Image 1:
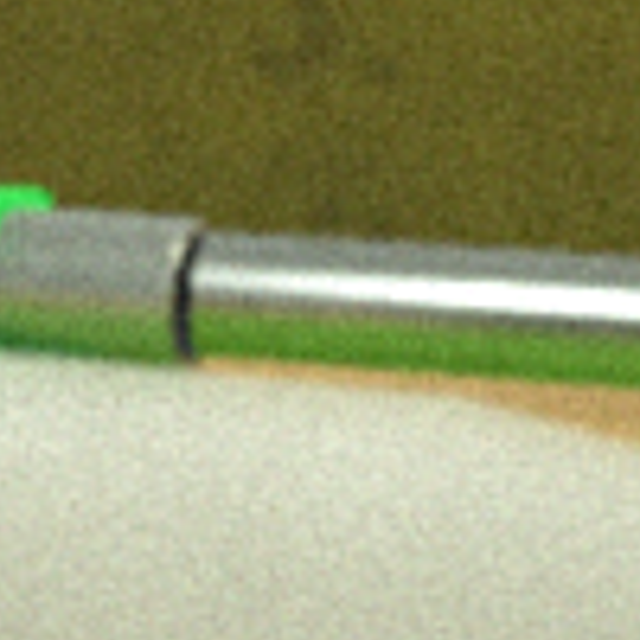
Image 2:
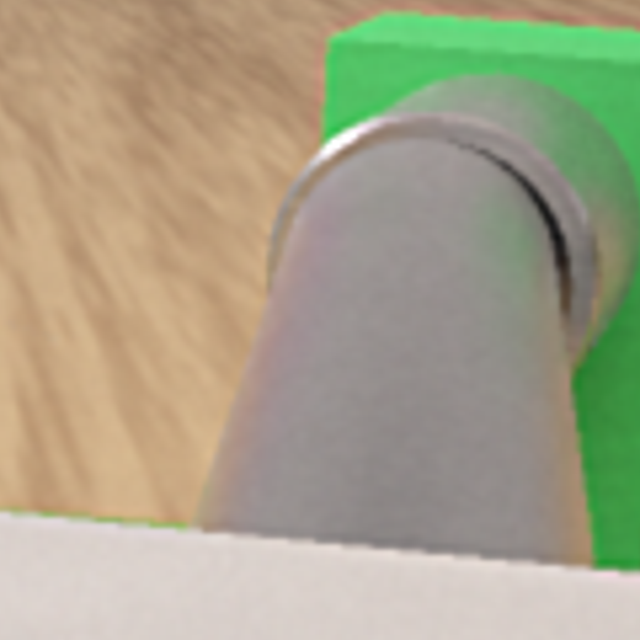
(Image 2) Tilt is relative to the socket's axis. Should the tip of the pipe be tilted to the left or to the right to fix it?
The tip should be tilted to the right.
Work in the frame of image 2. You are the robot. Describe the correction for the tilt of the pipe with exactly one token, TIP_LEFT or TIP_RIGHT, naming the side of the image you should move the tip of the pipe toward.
TIP_RIGHT
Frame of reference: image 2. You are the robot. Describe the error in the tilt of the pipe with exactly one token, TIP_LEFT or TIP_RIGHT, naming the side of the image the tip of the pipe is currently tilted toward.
TIP_LEFT
